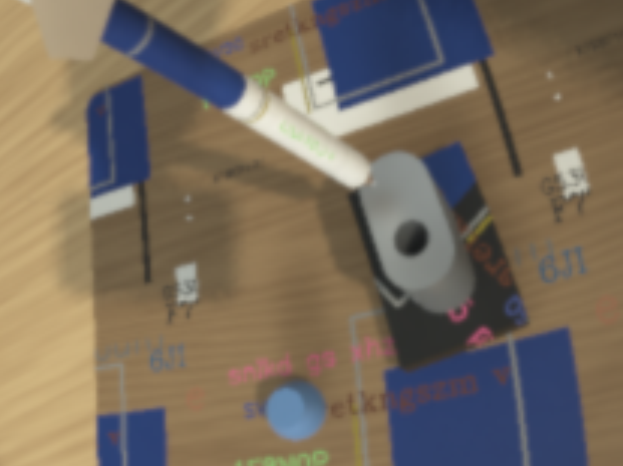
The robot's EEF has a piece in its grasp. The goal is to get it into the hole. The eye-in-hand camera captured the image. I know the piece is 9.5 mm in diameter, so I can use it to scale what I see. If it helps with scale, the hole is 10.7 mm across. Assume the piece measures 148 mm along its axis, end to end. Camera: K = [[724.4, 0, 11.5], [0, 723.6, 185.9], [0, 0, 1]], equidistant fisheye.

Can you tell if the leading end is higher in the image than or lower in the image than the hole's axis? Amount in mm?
18.2 mm higher

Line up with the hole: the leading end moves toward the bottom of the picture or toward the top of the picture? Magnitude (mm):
18.2 mm down

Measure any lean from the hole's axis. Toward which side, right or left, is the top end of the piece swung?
left

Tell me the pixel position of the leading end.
[373, 183]

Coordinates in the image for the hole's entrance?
[411, 238]

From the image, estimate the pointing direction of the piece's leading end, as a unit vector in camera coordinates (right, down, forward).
[0.80, 0.29, 0.53]

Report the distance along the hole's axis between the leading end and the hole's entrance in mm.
Unclear from this far: probably 0 to 14 mm. A closer look would help.

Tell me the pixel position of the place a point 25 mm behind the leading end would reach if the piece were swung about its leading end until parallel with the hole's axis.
[346, 153]

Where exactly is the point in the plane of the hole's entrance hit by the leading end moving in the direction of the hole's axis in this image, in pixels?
[376, 186]
